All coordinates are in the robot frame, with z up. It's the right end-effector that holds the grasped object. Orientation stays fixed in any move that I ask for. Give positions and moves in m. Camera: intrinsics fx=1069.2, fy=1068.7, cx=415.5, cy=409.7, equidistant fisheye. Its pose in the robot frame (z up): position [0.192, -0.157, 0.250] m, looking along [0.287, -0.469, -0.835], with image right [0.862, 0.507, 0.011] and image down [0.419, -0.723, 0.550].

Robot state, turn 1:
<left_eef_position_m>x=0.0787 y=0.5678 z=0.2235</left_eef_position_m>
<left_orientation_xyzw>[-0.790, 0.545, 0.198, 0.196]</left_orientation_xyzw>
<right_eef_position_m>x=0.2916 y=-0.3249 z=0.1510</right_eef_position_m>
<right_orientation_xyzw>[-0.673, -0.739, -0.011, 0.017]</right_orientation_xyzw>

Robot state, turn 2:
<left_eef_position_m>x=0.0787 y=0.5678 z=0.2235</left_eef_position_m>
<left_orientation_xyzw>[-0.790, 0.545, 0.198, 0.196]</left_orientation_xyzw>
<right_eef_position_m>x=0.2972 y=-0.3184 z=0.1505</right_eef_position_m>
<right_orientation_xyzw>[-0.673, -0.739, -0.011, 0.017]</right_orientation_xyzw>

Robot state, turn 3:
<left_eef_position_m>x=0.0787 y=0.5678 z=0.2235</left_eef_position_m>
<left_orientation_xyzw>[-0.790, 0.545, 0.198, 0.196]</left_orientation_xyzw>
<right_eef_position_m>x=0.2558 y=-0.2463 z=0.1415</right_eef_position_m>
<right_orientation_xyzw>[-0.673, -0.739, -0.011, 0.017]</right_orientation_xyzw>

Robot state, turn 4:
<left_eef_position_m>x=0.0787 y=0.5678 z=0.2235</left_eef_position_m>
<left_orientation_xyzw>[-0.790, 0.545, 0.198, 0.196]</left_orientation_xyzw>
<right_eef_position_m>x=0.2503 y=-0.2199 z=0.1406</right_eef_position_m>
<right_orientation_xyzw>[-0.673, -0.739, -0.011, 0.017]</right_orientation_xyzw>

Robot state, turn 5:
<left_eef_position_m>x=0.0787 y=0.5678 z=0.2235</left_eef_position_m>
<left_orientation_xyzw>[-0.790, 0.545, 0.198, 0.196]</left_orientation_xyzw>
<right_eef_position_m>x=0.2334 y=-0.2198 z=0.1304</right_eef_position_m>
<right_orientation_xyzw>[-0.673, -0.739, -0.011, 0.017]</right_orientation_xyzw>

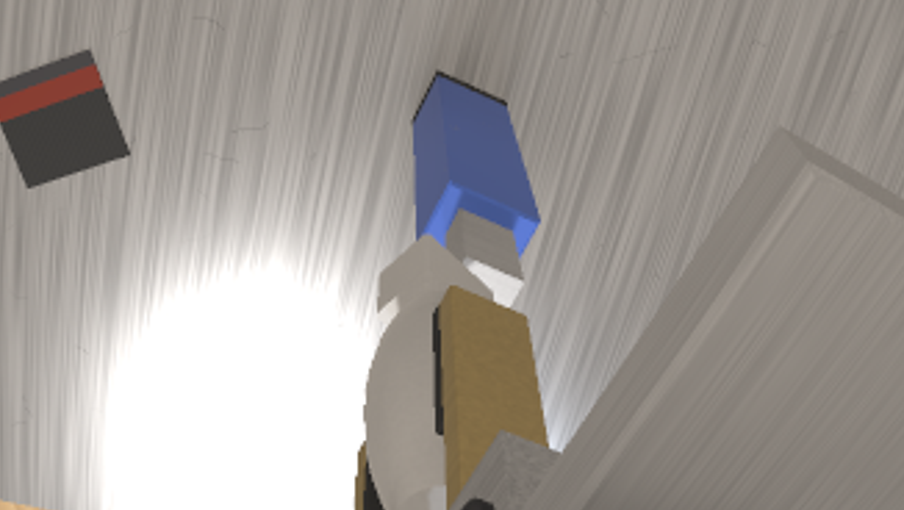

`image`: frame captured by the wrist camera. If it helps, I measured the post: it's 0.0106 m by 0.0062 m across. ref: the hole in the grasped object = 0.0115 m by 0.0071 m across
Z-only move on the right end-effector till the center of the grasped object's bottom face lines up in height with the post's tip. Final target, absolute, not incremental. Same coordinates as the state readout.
x=0.2334 y=-0.2198 z=0.1233
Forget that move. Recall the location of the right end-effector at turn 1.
x=0.2916 y=-0.3249 z=0.1510
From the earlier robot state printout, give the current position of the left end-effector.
x=0.0787 y=0.5678 z=0.2235
